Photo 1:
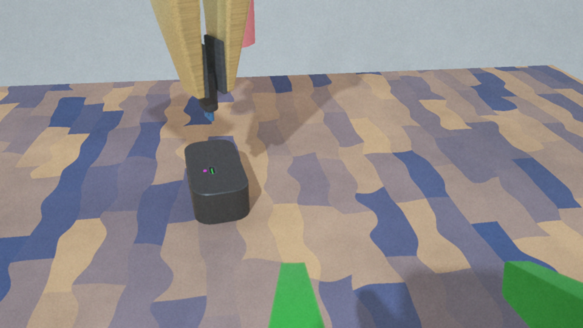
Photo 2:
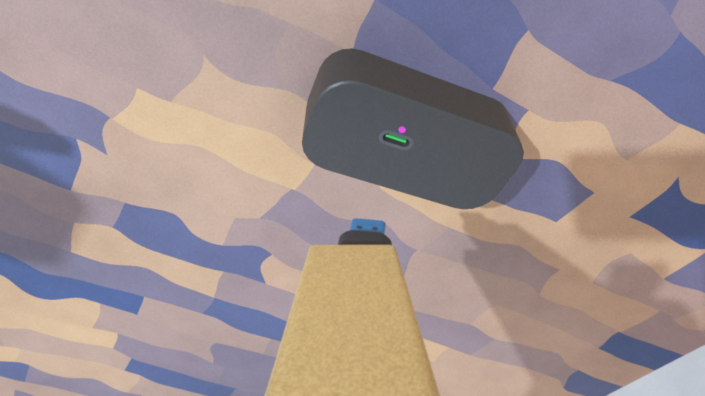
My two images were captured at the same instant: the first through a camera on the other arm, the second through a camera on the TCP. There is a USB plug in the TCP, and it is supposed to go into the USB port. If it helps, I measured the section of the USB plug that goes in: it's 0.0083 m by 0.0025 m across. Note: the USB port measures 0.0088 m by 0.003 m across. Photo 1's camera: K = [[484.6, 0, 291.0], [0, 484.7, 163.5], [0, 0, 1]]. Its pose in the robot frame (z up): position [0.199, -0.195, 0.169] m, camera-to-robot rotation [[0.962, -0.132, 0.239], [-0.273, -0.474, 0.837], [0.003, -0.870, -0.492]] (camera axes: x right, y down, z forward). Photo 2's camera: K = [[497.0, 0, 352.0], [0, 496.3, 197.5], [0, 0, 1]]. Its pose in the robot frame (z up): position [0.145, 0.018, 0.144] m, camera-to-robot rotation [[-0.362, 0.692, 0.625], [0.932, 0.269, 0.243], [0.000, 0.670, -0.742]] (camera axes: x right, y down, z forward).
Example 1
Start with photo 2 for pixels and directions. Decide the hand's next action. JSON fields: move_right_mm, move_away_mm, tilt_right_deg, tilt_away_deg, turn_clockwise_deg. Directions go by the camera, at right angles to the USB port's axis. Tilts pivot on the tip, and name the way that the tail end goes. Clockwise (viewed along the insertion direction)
{"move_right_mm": 9.0, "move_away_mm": 4.3, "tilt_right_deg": 7, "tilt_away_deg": 4, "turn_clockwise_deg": 21}
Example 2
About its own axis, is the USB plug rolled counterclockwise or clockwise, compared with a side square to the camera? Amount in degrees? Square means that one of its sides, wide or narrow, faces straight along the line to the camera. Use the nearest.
counterclockwise, 5 deg
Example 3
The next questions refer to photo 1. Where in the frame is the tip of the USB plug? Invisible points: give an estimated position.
[209, 118]
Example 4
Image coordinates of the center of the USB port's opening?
[212, 170]
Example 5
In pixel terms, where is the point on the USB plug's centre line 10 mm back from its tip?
[208, 102]
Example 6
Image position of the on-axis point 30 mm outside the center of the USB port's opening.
[208, 125]
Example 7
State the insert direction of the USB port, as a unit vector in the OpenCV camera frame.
[0.00, 0.87, 0.49]
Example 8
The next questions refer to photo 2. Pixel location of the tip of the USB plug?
[368, 222]
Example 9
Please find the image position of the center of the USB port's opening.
[396, 140]
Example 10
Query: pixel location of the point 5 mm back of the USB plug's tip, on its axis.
[366, 236]
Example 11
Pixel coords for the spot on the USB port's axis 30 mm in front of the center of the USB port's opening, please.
[403, 207]
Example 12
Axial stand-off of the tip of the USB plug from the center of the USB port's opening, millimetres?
39 mm
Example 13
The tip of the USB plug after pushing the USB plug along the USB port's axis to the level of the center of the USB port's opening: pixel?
[365, 130]
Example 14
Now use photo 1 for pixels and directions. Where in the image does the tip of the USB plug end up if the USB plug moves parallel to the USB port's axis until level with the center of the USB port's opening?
[214, 178]
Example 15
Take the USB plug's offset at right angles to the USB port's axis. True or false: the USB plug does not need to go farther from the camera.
False
